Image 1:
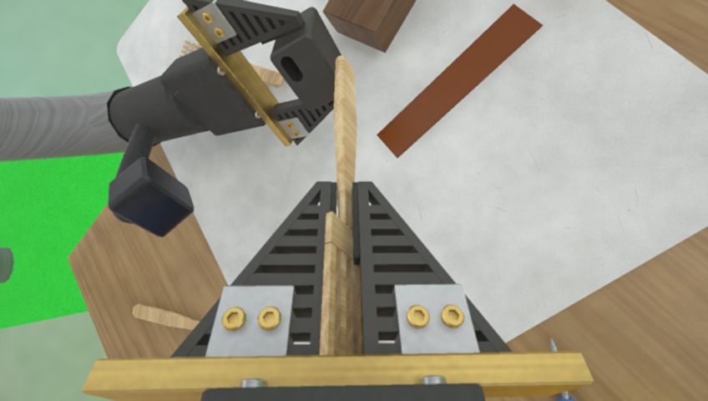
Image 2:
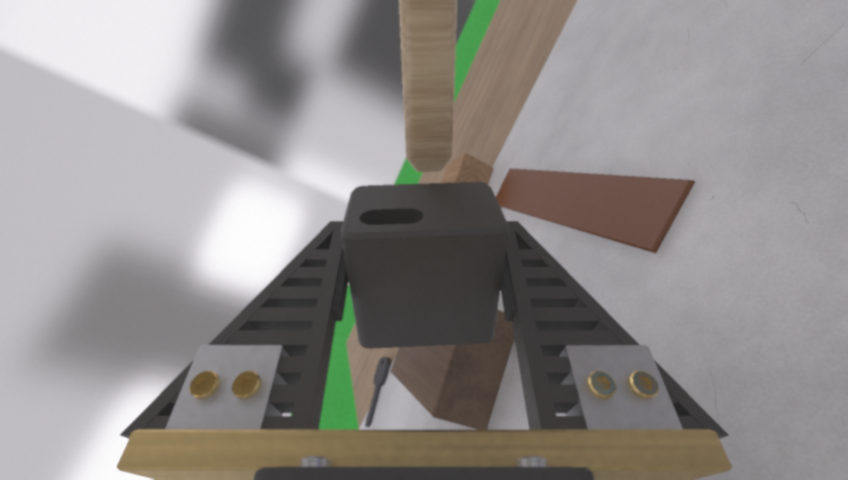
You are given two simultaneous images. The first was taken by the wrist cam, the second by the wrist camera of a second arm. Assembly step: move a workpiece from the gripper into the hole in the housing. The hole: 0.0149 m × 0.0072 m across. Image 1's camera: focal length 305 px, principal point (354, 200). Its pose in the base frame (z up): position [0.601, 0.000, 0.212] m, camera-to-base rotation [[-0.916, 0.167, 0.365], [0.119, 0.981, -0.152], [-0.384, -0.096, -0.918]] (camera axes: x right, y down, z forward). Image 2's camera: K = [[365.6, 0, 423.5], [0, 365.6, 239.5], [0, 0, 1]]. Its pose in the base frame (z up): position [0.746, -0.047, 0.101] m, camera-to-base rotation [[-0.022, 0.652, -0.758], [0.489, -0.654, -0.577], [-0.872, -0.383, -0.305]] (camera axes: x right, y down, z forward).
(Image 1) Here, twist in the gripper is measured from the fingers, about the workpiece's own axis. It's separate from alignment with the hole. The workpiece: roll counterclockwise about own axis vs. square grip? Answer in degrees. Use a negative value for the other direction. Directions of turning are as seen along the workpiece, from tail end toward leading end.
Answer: 31
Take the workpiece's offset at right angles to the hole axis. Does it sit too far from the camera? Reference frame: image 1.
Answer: No.
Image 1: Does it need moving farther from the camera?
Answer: Yes.
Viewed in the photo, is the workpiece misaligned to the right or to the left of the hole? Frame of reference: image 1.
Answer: Right
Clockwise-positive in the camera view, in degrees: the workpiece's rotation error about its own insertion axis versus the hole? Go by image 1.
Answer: -3°
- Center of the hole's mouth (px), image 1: (292, 69)
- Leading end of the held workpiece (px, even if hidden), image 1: (345, 63)
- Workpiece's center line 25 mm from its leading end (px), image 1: (345, 89)
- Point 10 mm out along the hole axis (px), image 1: (289, 79)
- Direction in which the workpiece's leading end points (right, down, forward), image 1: [-0.02, -0.77, 0.63]
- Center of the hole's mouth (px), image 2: (391, 216)
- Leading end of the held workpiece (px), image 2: (429, 169)
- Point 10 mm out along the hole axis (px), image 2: (388, 176)
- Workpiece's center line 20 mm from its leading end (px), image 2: (428, 98)
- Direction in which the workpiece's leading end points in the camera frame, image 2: [0.01, 0.83, 0.56]
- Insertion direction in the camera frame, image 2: [0.01, 0.83, 0.56]
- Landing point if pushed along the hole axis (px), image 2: (429, 169)
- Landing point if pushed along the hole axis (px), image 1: (345, 63)
